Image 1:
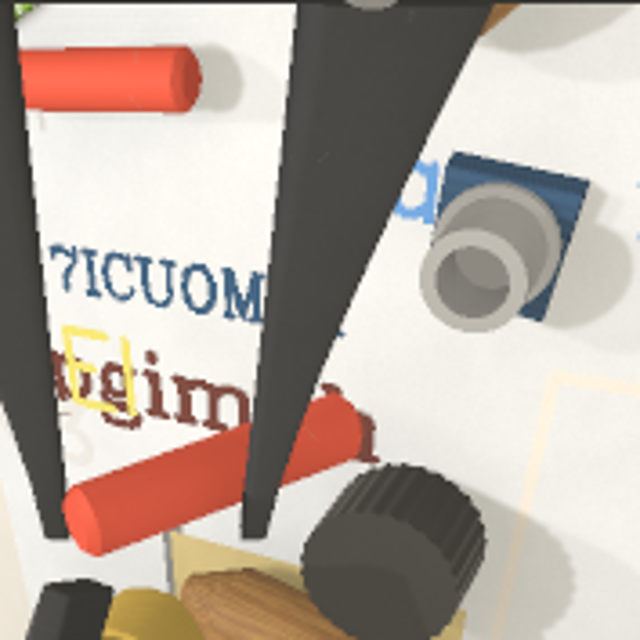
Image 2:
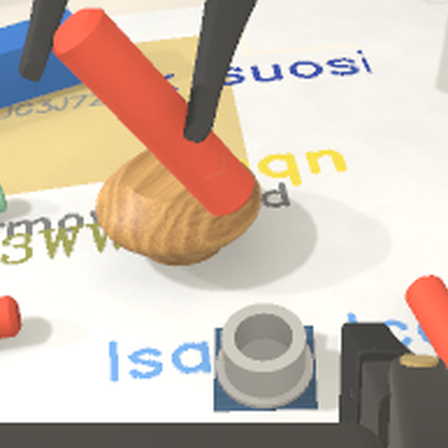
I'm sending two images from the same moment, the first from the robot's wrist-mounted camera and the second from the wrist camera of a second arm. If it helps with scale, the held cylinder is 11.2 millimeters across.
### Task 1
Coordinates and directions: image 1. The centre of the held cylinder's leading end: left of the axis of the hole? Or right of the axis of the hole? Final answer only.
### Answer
Left
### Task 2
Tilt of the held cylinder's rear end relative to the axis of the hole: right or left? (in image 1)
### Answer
Left
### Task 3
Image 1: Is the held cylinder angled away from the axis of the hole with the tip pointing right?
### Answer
Yes
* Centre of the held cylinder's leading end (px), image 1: [348, 424]
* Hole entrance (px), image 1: [472, 283]
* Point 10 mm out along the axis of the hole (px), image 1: [452, 312]
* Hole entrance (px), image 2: [263, 336]
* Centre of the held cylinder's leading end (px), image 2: [235, 198]
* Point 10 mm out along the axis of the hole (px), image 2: [262, 311]
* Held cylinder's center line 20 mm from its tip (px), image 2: [174, 133]
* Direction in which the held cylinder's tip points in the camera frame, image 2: [0.56, 0.48, 0.68]
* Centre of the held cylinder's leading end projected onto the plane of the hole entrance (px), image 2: [245, 335]
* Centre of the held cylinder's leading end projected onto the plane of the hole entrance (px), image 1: [449, 274]
